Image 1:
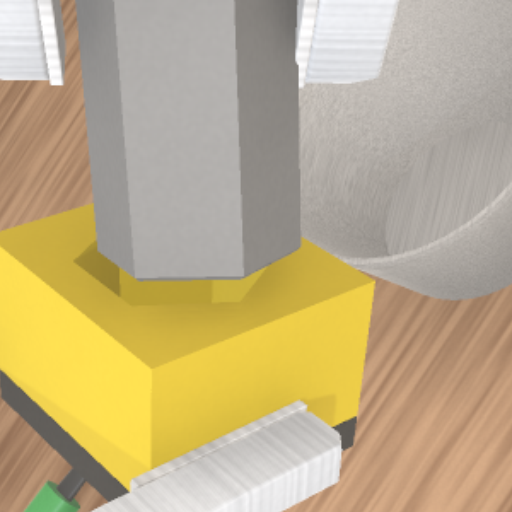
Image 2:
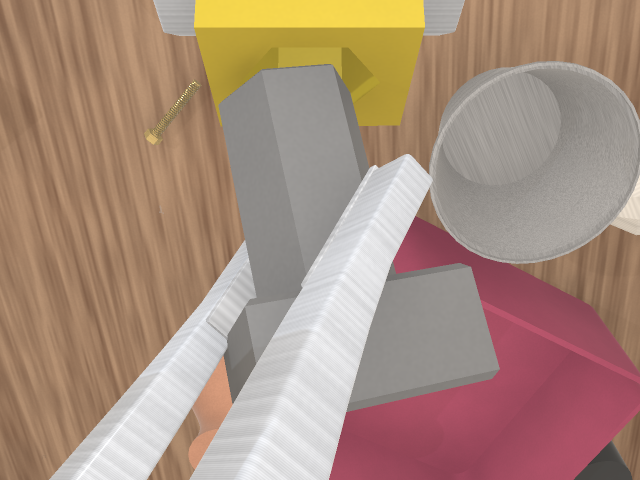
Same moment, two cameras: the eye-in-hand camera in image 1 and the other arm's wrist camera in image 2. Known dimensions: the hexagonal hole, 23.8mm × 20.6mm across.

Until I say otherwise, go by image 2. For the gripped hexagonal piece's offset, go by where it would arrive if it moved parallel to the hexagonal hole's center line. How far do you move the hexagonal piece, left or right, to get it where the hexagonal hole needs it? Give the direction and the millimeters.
4.1 mm right
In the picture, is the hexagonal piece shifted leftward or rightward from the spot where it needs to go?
It's shifted leftward.
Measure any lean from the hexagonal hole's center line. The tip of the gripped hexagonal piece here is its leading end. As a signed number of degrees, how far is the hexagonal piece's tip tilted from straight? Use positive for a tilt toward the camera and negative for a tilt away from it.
+3°
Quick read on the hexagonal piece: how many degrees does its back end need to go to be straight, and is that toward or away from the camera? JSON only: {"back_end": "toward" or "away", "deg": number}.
{"back_end": "toward", "deg": 3}
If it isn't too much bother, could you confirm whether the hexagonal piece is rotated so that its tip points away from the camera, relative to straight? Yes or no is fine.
No
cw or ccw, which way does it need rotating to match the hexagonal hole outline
ccw
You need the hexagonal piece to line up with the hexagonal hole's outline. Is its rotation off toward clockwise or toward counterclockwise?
It's off toward clockwise.
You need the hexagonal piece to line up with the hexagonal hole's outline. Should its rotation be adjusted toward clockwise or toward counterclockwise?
It should be adjusted toward counterclockwise.
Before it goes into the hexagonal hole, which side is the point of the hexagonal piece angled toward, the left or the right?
It's angled toward the left.
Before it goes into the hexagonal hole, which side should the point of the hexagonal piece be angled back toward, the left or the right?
It should be angled back toward the right.
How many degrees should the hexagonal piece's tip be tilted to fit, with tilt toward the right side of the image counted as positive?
12°
